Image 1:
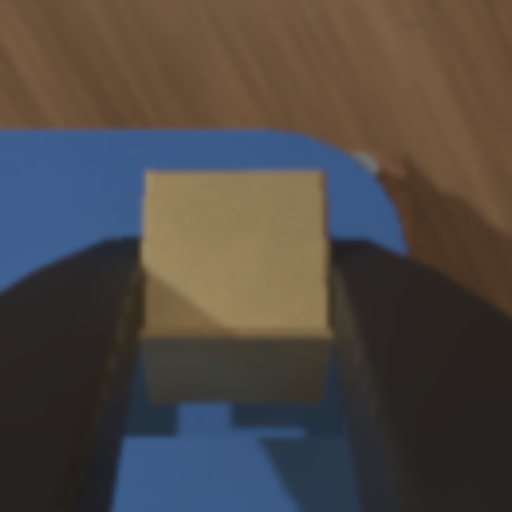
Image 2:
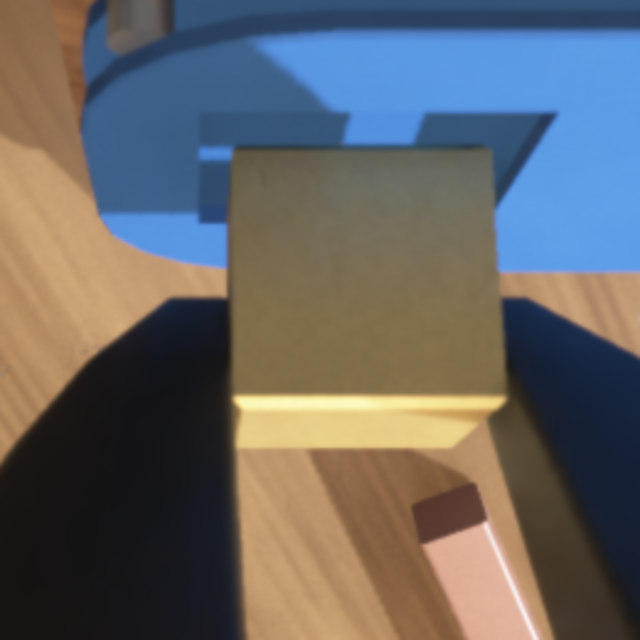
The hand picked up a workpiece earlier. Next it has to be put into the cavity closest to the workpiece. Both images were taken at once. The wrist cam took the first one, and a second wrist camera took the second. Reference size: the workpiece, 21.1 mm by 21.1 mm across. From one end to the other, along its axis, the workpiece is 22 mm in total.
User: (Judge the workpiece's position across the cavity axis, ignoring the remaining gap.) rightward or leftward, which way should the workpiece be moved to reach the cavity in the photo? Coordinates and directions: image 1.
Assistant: leftward
